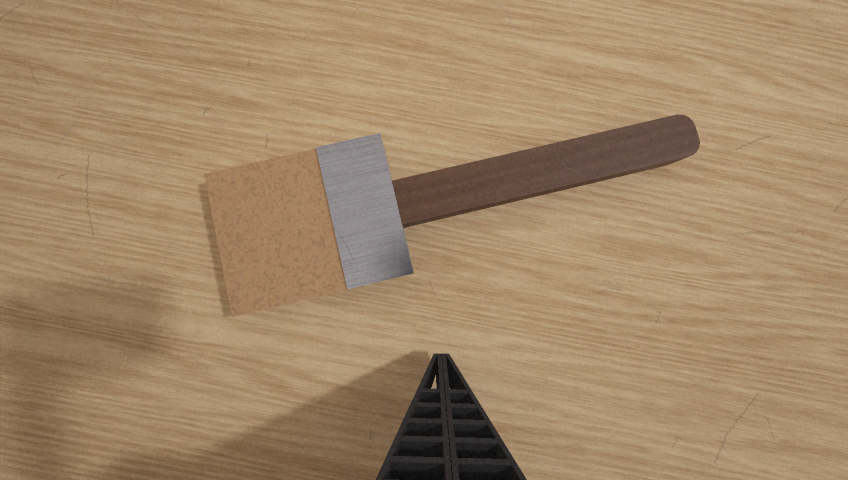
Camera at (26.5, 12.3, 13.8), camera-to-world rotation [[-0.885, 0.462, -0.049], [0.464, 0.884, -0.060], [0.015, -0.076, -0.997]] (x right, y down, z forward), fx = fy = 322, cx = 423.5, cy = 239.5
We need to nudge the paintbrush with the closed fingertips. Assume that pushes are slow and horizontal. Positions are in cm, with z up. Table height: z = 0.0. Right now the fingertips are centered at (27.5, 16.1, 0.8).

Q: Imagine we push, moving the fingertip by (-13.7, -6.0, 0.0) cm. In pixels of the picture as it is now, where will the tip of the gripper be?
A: (659, 79)

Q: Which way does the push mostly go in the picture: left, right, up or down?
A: up

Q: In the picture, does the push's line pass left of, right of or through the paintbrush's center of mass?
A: Right of it

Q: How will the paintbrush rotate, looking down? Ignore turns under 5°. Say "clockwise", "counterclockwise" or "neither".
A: counterclockwise
